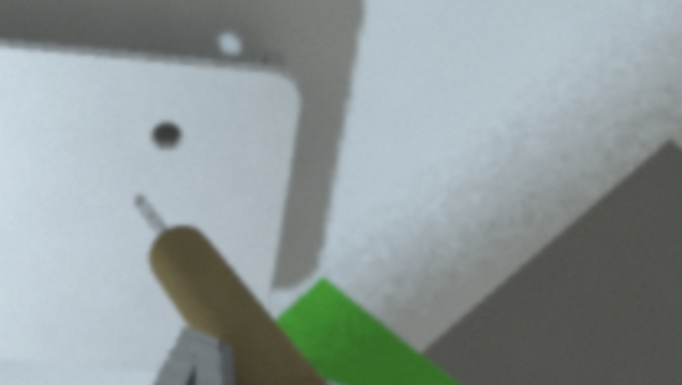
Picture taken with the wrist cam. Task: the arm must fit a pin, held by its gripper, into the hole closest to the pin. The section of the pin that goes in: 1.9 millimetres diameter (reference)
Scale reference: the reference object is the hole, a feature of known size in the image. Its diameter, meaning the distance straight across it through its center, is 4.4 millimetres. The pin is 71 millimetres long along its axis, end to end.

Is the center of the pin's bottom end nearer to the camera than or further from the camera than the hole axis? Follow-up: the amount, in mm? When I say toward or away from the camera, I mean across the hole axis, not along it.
Nearer, 5.8 mm
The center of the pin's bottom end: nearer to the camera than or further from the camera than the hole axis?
Nearer
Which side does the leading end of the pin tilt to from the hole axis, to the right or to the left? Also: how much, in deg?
Left, 13°
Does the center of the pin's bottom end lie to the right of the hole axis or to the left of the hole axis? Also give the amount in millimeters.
Left, 4.4 mm
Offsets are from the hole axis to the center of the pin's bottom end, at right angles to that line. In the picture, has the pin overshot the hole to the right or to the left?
It has overshot to the left.
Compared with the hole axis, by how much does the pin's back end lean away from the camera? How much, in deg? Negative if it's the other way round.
-12
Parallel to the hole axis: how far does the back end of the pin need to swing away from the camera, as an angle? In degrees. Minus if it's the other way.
12
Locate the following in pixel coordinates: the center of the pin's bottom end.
(135, 195)
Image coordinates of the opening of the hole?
(167, 136)
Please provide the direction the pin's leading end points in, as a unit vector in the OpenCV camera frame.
[-0.24, -0.25, 0.94]
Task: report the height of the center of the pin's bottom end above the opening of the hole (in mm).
29.6 mm
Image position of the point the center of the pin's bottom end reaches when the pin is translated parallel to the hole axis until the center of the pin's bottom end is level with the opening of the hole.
(138, 101)
